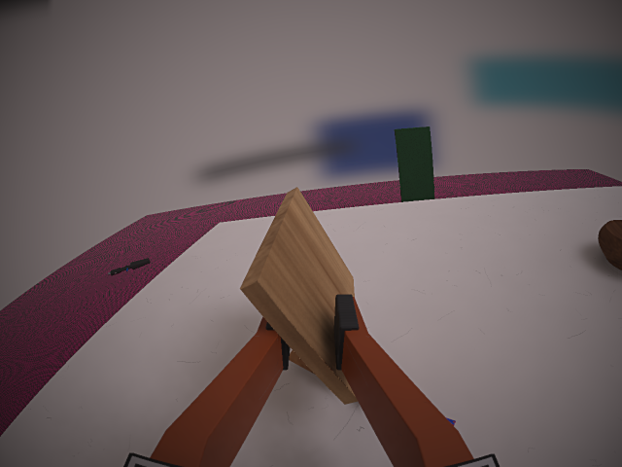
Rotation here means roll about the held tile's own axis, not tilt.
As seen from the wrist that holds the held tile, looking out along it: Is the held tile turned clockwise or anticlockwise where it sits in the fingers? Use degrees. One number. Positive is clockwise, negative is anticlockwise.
-30.5

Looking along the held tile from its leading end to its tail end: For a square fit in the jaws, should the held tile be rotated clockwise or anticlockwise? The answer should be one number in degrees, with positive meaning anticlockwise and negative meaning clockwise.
30.5
